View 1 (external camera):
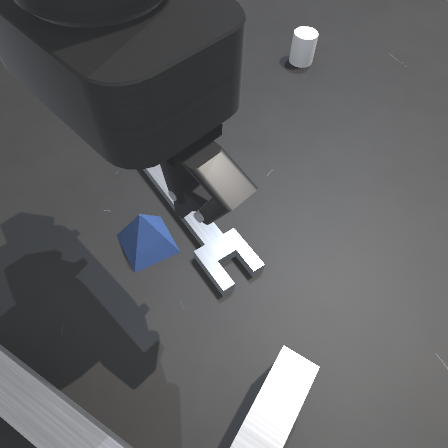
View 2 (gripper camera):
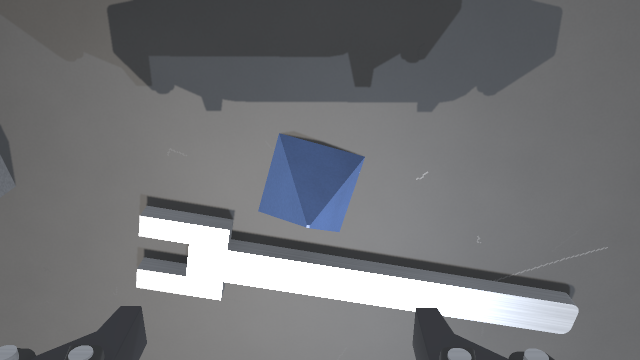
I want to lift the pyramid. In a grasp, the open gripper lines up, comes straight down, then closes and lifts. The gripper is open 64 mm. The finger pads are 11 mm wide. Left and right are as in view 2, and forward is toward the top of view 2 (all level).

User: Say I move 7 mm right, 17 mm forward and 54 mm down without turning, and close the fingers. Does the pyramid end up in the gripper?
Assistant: No
